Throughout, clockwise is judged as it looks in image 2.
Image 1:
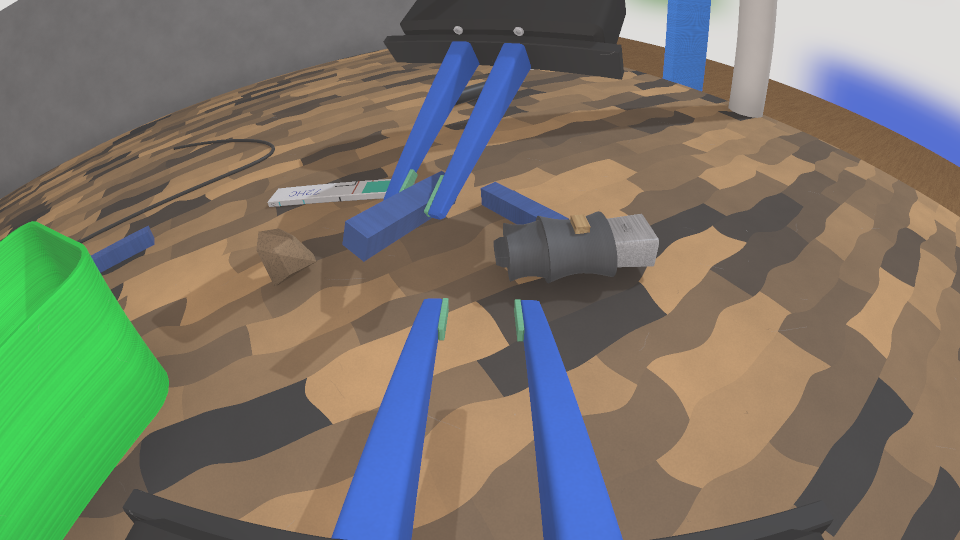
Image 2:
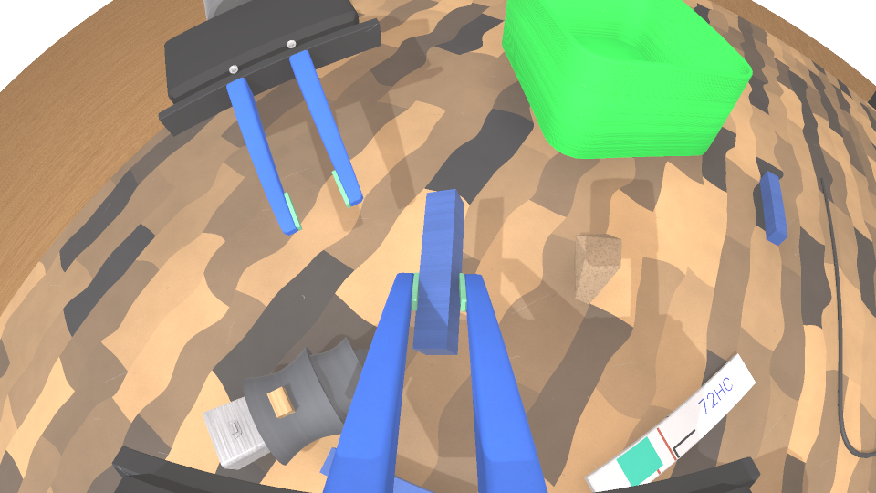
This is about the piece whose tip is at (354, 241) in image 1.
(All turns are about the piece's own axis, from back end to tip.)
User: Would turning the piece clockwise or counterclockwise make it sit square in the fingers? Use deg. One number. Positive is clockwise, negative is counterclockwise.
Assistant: 20

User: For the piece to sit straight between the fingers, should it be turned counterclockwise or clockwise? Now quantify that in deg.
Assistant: Clockwise, 20°
